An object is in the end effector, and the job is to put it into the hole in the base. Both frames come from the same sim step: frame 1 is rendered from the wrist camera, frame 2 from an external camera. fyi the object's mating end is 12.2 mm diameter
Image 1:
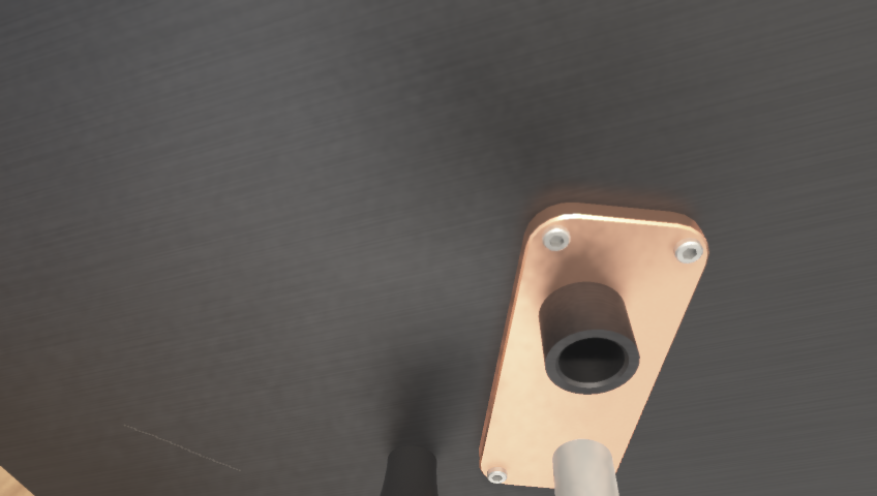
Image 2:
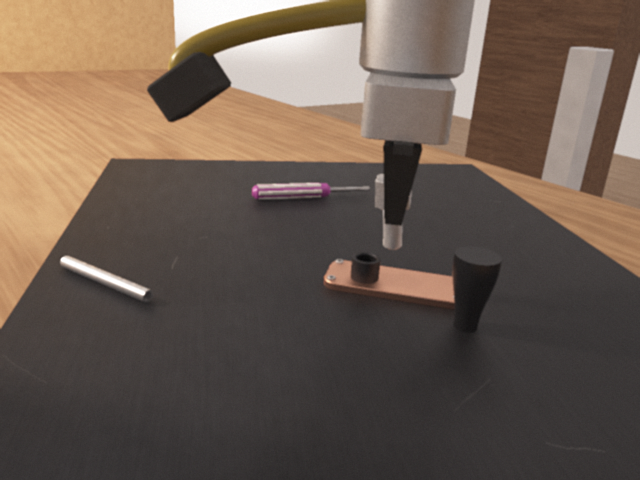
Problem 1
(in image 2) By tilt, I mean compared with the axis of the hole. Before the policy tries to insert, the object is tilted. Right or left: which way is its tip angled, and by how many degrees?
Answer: Right, 5 degrees
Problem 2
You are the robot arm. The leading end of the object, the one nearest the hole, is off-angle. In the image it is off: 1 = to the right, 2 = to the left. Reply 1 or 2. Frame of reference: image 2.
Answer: 1
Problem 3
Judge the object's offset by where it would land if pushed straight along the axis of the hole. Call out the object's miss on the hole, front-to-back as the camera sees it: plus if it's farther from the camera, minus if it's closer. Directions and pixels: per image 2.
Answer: -1.5 mm
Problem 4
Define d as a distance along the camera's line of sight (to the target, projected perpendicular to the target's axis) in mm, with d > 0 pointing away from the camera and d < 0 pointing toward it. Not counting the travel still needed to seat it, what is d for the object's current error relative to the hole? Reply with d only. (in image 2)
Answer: -1.5
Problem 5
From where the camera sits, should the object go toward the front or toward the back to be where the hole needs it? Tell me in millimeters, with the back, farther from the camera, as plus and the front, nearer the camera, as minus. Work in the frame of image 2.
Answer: +1.5 mm
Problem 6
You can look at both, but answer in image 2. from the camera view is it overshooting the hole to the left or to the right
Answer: to the right
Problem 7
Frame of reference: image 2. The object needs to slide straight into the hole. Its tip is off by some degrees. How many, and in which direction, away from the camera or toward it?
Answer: 3 degrees, away from the camera.
